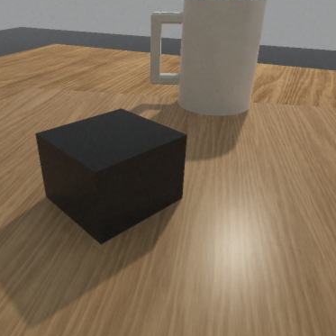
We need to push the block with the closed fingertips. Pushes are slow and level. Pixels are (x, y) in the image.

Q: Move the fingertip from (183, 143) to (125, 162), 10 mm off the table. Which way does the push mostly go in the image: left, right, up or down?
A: left

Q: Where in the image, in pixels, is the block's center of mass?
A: (112, 167)

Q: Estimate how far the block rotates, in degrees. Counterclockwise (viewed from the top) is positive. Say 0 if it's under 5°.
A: 14
